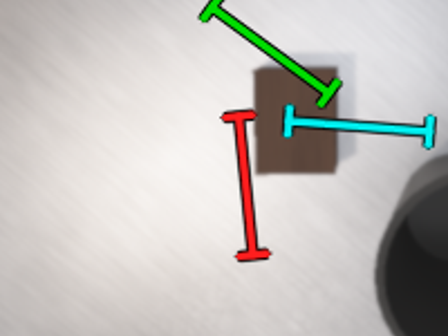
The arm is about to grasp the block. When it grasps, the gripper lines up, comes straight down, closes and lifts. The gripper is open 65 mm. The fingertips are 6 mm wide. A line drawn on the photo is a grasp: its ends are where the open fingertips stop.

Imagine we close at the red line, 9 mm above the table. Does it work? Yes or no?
No
